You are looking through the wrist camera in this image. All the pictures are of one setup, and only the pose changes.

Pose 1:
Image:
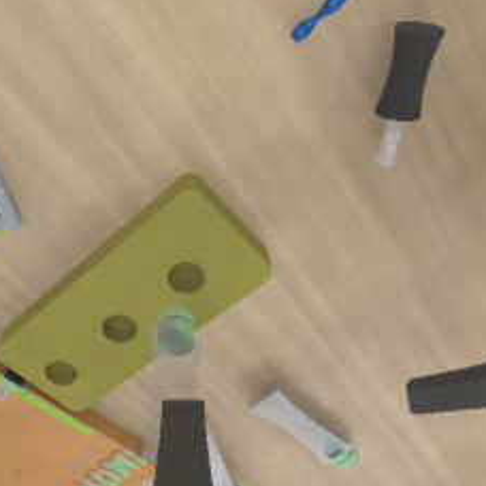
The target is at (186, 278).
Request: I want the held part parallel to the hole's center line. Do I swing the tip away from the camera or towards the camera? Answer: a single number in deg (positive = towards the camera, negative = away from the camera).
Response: 0.0
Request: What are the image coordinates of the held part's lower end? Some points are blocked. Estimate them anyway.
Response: (176, 320)
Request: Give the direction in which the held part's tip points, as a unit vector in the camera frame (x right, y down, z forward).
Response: [0.00, -0.66, 0.75]

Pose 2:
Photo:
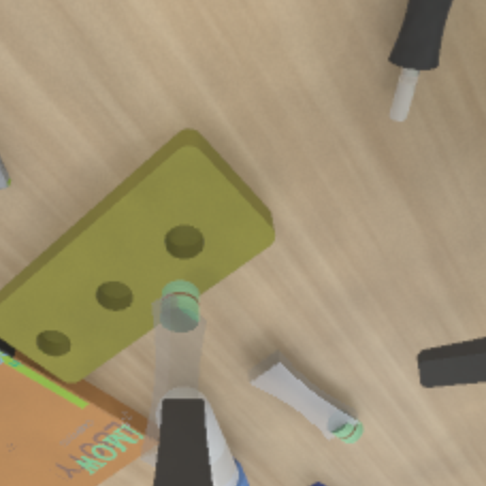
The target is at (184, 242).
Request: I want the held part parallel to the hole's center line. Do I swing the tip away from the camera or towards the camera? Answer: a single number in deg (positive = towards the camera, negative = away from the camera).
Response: -9.8
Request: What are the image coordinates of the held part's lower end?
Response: (180, 292)
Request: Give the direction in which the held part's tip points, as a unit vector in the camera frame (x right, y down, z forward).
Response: [0.03, -0.81, 0.59]

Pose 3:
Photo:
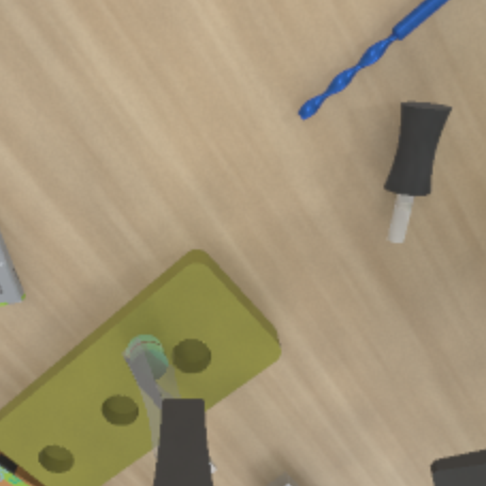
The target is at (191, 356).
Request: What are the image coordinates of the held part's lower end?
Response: (143, 349)
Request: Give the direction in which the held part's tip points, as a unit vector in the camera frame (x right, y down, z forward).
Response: [-0.23, -0.50, 0.83]

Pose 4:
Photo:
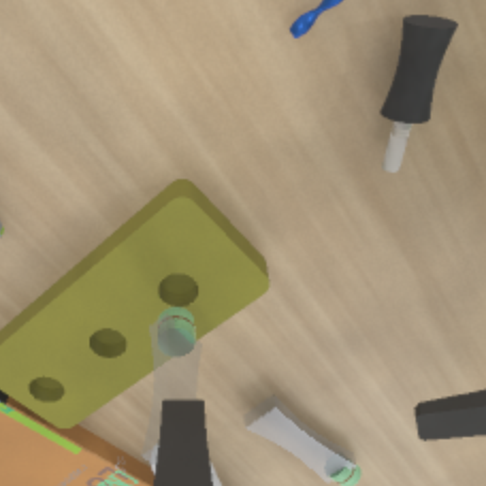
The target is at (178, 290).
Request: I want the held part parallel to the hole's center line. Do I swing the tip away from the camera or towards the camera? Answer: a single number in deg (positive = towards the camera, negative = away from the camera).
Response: 0.0
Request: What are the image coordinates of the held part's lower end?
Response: (176, 320)
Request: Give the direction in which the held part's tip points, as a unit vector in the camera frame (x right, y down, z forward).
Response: [0.00, -0.66, 0.75]

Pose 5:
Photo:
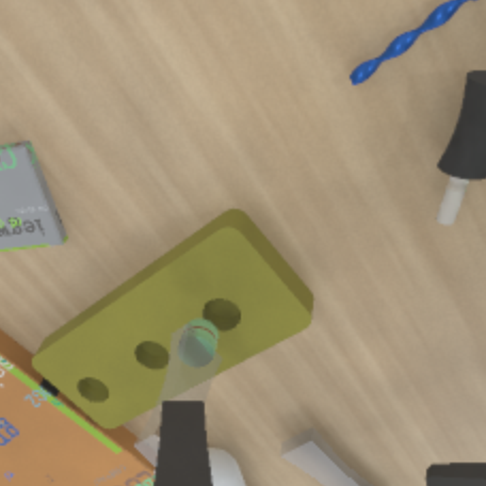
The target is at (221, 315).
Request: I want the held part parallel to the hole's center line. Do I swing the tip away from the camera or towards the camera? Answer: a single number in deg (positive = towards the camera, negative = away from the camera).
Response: 5.7
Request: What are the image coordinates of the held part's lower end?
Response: (201, 333)
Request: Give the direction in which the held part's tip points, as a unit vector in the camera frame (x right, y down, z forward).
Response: [0.17, -0.58, 0.80]

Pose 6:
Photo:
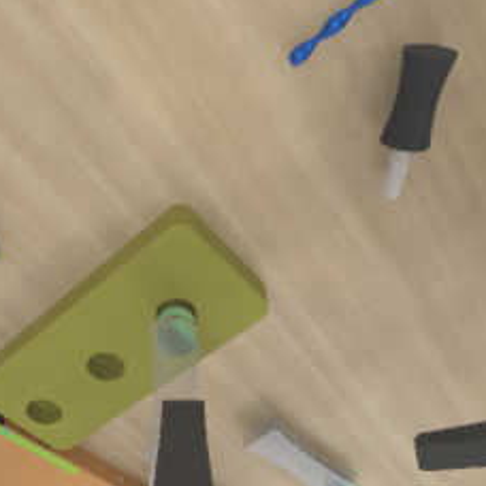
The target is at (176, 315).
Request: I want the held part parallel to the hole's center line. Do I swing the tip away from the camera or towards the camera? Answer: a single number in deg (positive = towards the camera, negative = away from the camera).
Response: 0.0
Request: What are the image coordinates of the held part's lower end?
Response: (176, 320)
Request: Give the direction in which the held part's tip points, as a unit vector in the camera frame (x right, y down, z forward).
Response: [0.00, -0.66, 0.75]

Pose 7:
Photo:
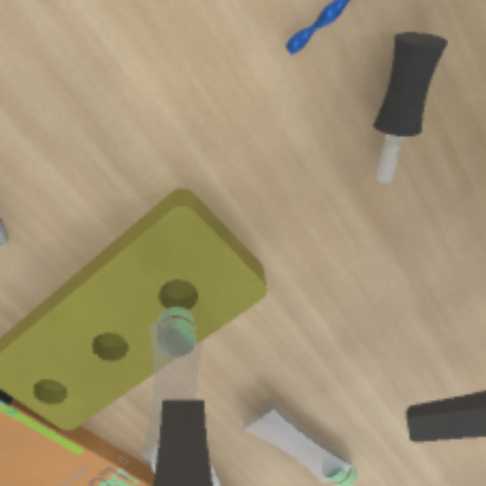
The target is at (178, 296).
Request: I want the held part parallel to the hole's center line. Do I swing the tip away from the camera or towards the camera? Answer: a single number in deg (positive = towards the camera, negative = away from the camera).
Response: -0.1
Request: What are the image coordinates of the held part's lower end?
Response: (176, 320)
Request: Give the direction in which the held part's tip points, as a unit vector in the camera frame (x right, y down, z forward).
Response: [0.00, -0.66, 0.75]

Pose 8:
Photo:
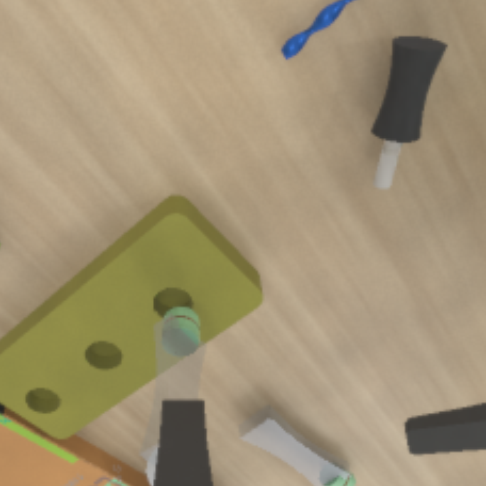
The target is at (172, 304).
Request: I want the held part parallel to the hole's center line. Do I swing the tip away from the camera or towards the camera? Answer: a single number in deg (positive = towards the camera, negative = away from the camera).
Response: -0.1
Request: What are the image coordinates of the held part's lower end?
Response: (181, 320)
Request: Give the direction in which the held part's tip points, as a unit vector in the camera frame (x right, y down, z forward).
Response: [0.03, -0.66, 0.75]
